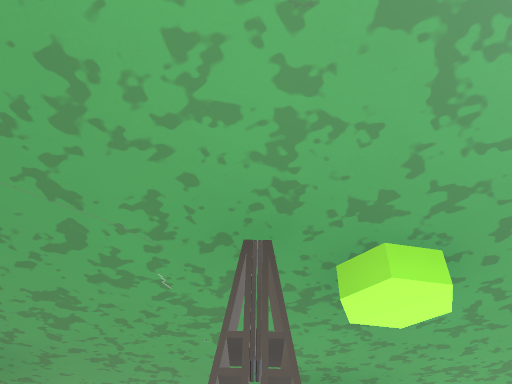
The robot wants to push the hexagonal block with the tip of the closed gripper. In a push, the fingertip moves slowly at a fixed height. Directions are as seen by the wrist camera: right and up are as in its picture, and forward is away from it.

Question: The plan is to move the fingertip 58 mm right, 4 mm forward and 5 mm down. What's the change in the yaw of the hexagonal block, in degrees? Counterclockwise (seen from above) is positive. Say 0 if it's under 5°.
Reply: -43

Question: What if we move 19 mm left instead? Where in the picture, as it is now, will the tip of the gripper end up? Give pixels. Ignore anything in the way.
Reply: (195, 255)
